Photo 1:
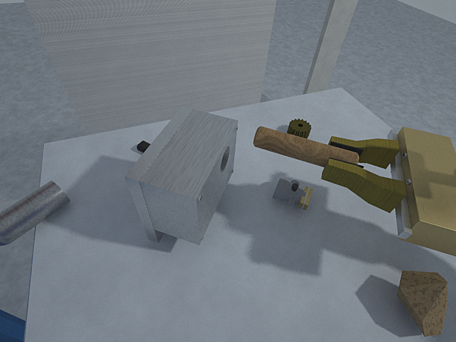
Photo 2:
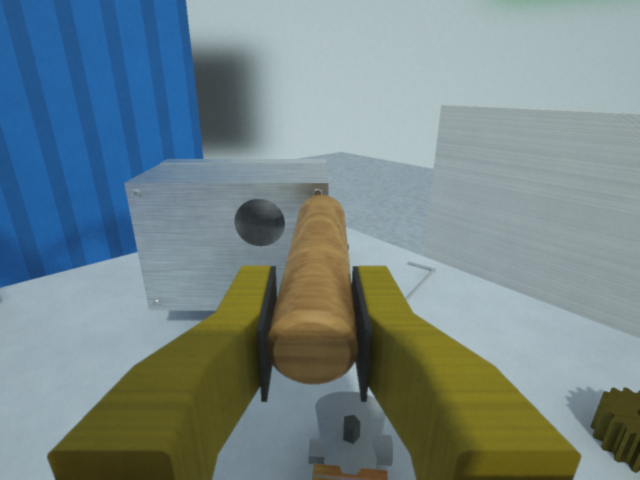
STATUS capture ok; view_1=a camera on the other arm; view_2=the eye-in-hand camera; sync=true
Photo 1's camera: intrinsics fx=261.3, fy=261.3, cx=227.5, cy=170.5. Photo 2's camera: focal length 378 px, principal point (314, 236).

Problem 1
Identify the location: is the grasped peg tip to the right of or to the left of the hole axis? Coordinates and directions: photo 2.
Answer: Right
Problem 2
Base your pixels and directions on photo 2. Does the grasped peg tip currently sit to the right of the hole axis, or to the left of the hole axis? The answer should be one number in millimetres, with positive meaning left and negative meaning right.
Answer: -29.7
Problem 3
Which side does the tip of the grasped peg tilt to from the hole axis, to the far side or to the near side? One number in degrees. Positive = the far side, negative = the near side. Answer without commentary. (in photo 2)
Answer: -1
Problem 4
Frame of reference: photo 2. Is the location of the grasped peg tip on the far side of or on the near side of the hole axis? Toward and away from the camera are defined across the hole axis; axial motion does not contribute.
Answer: Near side
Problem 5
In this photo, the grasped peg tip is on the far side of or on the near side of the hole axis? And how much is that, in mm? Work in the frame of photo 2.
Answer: 17.6 mm to the near side
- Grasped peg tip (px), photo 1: (256, 135)
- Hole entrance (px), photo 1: (225, 159)
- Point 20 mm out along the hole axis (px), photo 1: (244, 164)
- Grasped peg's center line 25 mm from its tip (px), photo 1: (279, 142)
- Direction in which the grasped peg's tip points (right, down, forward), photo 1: [-0.93, -0.30, 0.21]
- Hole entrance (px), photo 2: (259, 223)
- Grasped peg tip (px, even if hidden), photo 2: (321, 215)
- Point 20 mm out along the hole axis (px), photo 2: (254, 237)
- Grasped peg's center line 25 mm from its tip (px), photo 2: (320, 235)
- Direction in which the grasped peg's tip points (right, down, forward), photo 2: [0.04, -0.38, 0.92]
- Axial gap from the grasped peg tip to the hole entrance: 21.3 mm
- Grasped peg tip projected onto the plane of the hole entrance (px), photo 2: (320, 202)
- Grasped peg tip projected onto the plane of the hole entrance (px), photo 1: (236, 130)
